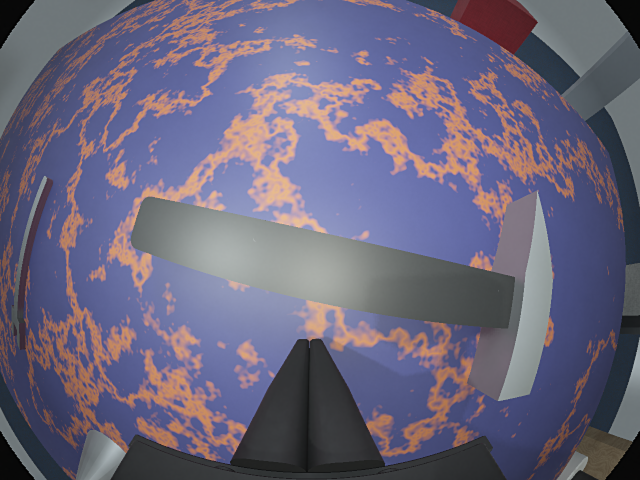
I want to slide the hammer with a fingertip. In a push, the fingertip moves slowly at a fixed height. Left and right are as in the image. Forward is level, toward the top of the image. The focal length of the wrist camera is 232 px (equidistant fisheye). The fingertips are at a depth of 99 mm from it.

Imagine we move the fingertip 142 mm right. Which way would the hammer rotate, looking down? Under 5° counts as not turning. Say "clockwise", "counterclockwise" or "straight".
counterclockwise
